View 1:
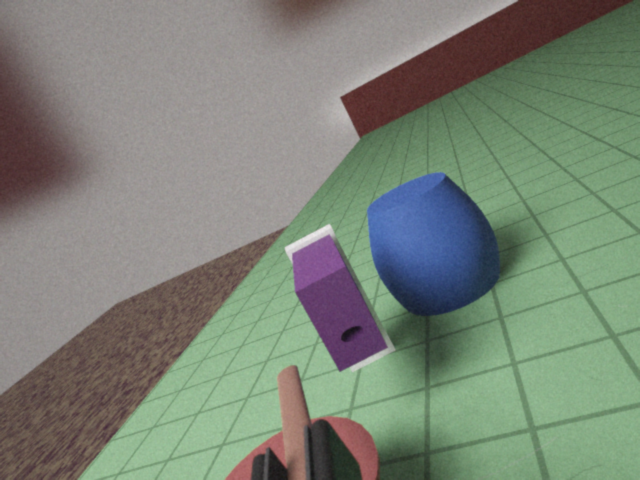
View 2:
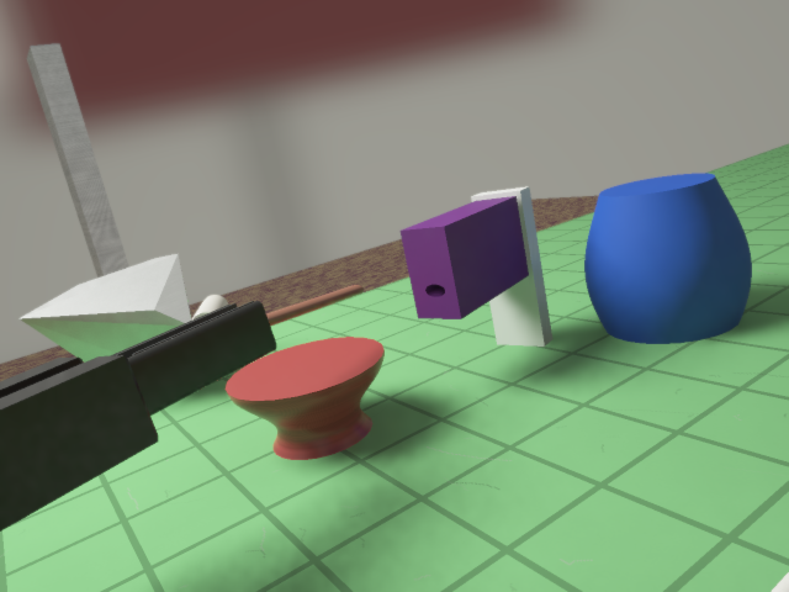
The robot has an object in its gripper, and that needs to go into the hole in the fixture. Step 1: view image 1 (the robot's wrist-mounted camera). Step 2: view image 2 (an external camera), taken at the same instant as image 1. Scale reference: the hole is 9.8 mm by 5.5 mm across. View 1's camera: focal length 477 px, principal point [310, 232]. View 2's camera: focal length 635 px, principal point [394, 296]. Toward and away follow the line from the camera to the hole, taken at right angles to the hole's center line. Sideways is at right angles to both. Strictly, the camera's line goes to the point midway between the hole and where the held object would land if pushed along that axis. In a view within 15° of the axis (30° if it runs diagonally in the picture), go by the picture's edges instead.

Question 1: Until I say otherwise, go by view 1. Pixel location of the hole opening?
[352, 334]

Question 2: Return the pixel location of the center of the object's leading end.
[287, 373]

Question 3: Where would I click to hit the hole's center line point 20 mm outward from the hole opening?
[360, 357]

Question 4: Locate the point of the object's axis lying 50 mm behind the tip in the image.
[299, 442]

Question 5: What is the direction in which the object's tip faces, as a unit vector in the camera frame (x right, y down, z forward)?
[-0.11, -0.05, 0.99]

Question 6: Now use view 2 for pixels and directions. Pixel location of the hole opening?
[435, 290]

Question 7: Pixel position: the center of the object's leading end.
[355, 290]

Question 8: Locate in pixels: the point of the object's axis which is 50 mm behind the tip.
[271, 318]

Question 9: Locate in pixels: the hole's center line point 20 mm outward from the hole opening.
[406, 306]

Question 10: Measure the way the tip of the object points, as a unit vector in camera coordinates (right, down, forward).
[0.52, -0.20, 0.83]

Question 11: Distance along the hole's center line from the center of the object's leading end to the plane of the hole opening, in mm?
19 mm

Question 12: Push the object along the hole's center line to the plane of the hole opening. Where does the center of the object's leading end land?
[383, 276]

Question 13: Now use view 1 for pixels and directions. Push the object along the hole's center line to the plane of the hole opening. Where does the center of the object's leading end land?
[286, 349]

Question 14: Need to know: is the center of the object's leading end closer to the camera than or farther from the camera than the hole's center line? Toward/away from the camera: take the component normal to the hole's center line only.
farther

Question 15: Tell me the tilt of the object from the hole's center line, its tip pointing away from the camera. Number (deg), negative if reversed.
8

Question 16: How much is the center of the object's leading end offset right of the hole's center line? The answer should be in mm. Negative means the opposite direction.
-26

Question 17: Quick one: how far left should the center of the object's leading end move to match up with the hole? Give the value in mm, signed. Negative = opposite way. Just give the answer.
-26

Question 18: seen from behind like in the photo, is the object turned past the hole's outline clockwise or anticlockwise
anticlockwise

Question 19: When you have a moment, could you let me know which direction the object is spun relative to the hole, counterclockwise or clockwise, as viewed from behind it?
Counterclockwise

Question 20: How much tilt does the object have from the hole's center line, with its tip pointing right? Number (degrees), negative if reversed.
-4
